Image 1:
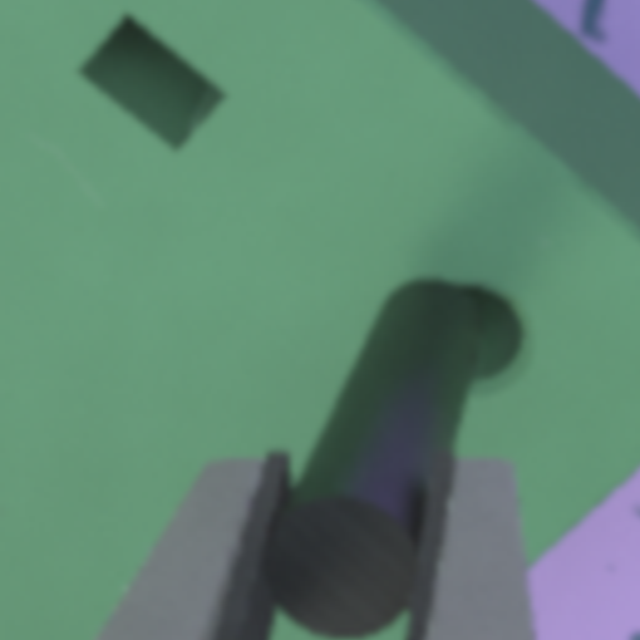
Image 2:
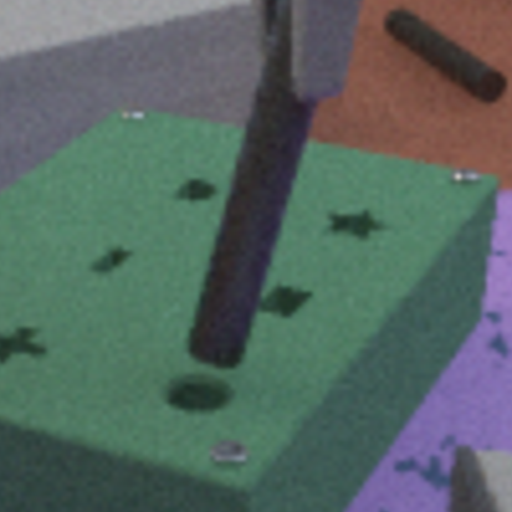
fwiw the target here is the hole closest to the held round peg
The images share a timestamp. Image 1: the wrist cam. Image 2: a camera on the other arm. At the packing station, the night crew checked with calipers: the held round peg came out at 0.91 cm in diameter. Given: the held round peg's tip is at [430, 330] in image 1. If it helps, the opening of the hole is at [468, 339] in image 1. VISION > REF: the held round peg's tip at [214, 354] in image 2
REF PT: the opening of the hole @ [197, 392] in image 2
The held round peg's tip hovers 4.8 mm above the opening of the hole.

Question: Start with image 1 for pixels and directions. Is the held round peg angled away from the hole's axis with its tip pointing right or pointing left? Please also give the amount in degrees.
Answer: right, 2 degrees
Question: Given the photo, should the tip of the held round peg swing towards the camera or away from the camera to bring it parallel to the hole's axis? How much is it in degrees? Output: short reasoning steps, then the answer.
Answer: If it were straight, the held round peg would be seen about 28° from end-on
It's seen about 15° from end-on
Its rear end leans 28 - 15 = 13° towards the camera, so its tip points away from the camera
So: towards, 13 degrees
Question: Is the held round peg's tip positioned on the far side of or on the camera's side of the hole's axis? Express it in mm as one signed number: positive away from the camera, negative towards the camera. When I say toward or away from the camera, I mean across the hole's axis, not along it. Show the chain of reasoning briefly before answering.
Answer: Image 1: tip at [430, 330], hole at [468, 339]
Image 2: tip at [214, 354], hole at [197, 392]
Let g be the gap along the axis, d the offset away from image 1's camera, and s the offset to the right in image 1
s ≈ -3.4 mm
In image 1 it looks -0.3 mm out along the axis: 0.47 g + 0.88 d + 0.02 s = -0.3
In image 2 it looks 6.0 mm out along the axis: 0.86 g - 0.08 d - 0.51 s = 6.0
Solving: g = 4.7 mm, d = -2.8 mm
So: -2.8
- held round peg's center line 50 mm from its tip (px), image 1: [354, 533]
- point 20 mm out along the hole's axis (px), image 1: [451, 458]
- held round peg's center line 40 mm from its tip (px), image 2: [283, 107]
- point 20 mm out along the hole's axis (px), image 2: [201, 276]
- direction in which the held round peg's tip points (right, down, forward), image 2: [-0.21, 0.84, 0.50]
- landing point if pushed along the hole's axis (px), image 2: [213, 380]
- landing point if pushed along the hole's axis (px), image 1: [434, 304]
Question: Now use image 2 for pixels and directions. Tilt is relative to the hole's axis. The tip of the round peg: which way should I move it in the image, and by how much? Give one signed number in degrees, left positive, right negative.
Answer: -13°
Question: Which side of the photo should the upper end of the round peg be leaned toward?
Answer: The left.
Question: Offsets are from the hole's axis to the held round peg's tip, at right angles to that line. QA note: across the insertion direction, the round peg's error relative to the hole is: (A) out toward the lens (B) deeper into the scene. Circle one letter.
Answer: B
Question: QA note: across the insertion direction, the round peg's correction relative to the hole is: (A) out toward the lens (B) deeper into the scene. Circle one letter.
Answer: A
